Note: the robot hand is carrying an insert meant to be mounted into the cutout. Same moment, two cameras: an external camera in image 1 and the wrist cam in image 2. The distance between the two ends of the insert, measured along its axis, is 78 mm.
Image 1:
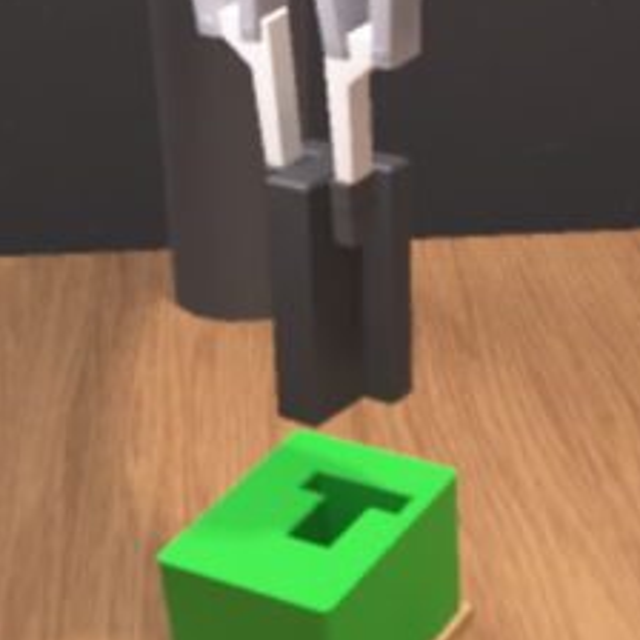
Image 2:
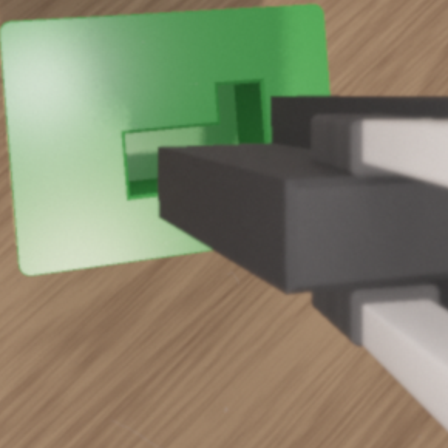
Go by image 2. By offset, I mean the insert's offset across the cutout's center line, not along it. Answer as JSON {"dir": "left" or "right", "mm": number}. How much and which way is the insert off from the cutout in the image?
{"dir": "right", "mm": 1.1}
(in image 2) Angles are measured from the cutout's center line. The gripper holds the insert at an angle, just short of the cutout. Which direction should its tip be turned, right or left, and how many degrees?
Right, 5 degrees
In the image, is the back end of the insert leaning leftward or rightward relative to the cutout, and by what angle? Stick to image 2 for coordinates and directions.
Rightward, 5°
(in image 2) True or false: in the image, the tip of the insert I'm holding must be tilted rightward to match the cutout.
True
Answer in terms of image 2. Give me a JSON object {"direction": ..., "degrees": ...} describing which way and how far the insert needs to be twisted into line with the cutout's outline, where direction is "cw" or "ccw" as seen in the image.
{"direction": "ccw", "degrees": 5}
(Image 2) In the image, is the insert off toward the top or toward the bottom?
Bottom
